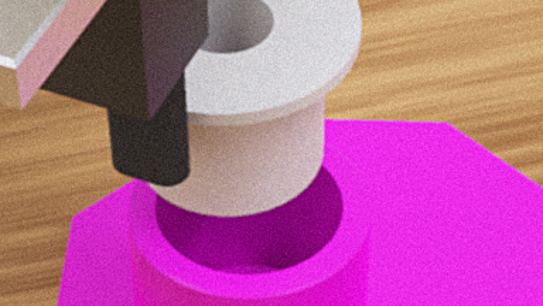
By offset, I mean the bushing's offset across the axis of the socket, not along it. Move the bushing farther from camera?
No
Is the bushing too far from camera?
Yes
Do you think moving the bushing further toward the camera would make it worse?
No
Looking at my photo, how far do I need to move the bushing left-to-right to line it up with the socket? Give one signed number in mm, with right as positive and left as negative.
+2.5 mm
